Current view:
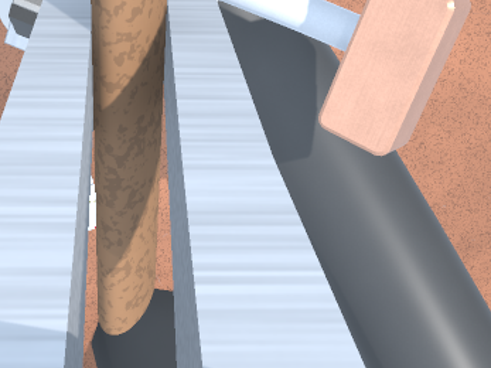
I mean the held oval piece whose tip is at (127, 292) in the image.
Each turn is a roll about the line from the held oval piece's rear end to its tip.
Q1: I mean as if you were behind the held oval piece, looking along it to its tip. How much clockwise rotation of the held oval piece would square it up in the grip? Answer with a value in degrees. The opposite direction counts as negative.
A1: -17
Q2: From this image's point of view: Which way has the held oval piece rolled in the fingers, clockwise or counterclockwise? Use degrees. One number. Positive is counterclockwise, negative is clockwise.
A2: -17
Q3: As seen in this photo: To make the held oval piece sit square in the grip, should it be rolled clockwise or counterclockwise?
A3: Counterclockwise
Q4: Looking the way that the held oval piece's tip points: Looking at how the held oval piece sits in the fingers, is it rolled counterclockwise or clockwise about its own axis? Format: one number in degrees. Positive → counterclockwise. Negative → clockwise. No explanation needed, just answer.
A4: -17
